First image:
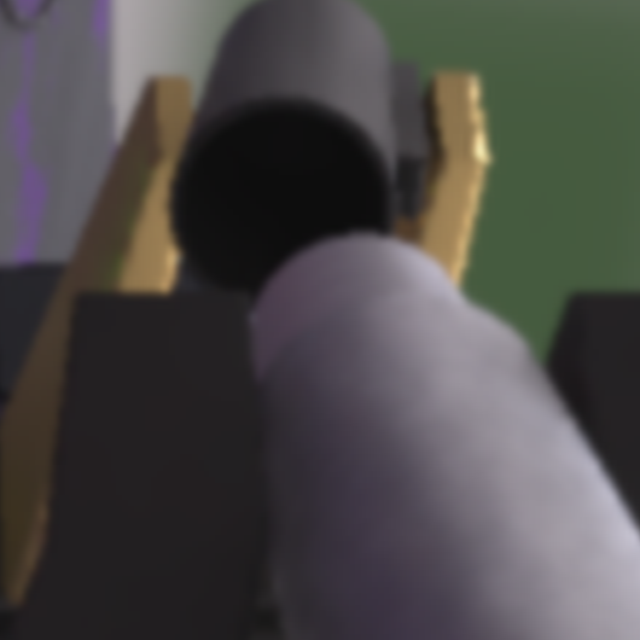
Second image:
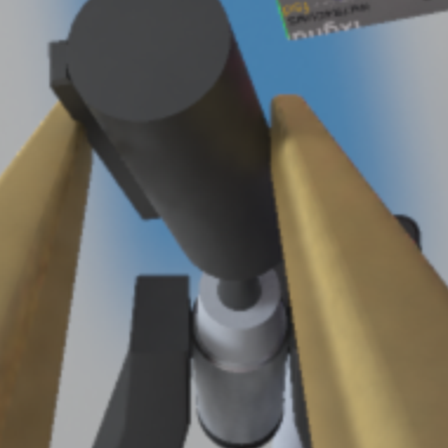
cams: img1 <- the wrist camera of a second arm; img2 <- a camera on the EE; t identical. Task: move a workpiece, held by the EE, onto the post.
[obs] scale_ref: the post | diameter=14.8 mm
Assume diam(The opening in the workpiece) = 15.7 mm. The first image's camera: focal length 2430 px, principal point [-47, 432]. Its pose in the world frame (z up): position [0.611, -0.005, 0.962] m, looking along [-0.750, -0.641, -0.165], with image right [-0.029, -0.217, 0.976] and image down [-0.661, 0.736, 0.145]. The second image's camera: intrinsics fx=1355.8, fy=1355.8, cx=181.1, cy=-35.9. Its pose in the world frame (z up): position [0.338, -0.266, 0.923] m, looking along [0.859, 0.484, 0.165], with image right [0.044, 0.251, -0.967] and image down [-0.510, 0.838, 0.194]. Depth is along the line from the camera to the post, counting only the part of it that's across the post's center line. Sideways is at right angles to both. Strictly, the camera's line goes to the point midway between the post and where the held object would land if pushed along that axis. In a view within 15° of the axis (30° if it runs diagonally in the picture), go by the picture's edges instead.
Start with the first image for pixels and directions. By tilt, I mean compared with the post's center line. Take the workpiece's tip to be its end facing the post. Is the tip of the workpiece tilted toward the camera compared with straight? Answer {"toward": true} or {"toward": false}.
{"toward": true}
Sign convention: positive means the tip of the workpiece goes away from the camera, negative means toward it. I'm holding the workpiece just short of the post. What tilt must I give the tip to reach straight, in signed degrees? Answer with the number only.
9
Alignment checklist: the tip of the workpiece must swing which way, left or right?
right
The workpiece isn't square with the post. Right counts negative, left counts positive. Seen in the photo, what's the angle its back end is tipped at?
-6°
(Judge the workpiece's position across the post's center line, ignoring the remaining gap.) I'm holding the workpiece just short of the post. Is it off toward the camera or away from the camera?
It's off away from the camera.
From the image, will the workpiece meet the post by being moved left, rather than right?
No
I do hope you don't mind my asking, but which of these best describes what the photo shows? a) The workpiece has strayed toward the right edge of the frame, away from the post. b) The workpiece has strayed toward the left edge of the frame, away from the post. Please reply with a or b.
b
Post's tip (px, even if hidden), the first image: [333, 282]
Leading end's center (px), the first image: [281, 209]
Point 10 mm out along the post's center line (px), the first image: [312, 232]
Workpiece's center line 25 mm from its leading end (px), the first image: [291, 142]
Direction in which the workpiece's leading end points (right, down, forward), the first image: [-0.16, 0.31, -0.94]
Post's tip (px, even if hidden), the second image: [239, 266]
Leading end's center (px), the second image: [237, 219]
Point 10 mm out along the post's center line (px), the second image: [239, 241]
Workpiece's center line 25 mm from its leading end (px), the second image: [204, 155]
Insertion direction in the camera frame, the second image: [0.04, 0.57, 0.82]
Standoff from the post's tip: 27.6 mm
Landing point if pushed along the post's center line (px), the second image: [238, 292]
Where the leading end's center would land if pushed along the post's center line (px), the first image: [332, 343]
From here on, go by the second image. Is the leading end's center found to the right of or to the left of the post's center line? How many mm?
0.2 mm left
